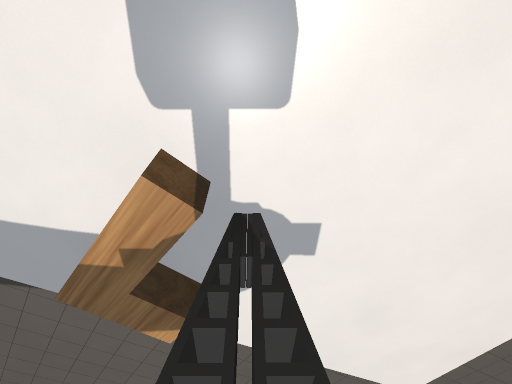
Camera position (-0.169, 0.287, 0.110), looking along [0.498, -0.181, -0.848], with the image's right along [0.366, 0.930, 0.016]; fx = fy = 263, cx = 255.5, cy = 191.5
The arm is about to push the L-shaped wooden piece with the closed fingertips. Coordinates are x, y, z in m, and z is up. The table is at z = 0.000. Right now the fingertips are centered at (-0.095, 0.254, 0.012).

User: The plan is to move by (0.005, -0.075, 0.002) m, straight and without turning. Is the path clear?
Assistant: No.
